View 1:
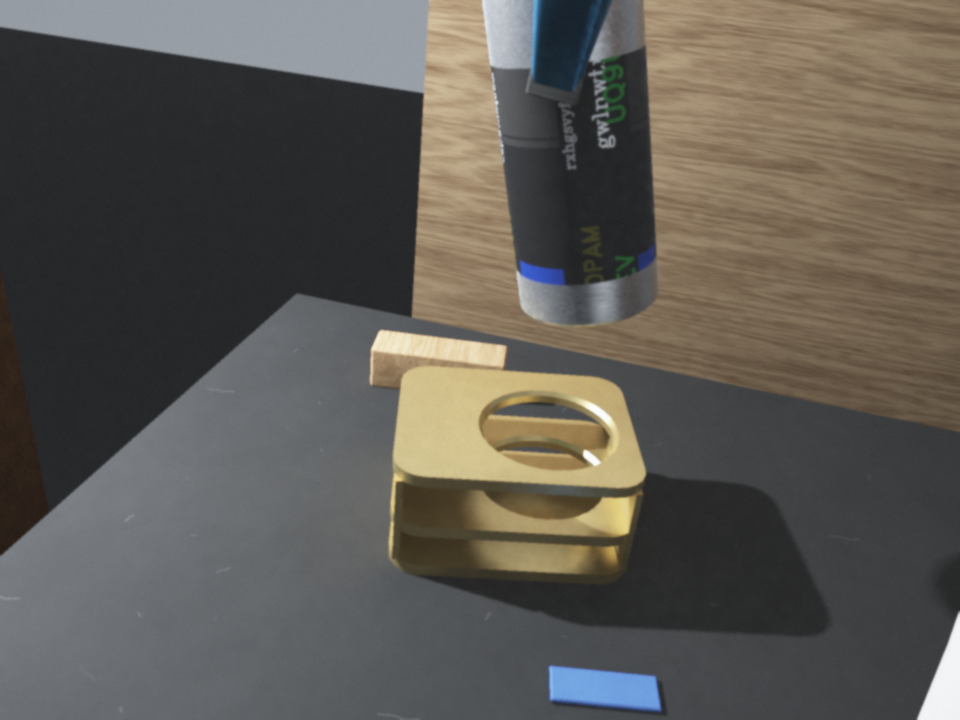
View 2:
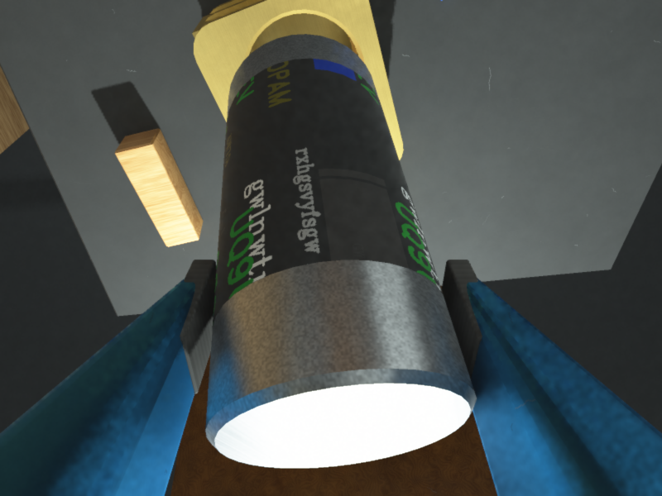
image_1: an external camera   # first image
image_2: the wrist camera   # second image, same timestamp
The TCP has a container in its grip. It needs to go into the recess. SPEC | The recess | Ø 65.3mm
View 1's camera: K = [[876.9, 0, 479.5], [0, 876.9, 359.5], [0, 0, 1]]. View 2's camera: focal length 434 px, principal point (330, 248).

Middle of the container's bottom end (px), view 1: (589, 300)
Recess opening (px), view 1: (548, 427)
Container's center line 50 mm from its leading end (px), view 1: (579, 193)
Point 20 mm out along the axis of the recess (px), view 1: (553, 393)
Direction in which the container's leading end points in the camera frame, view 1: [0.14, 0.89, 0.44]
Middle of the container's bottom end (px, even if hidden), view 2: (303, 105)
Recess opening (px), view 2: (305, 78)
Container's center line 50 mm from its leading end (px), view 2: (313, 185)
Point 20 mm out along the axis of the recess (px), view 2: (307, 89)
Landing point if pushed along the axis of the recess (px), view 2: (295, 62)
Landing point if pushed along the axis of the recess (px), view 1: (568, 426)
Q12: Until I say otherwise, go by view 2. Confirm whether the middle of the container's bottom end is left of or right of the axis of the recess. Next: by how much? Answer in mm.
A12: Left, 3.3 mm
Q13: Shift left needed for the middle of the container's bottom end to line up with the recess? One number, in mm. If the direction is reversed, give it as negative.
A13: -3.3
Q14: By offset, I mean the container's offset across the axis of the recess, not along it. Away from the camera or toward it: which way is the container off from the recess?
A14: toward
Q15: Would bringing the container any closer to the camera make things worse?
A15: Yes
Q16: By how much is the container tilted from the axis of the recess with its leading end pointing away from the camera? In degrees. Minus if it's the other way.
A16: -13
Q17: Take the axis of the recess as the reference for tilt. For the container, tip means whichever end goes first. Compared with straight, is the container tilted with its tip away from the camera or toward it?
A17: It's tilted with its tip toward the camera.
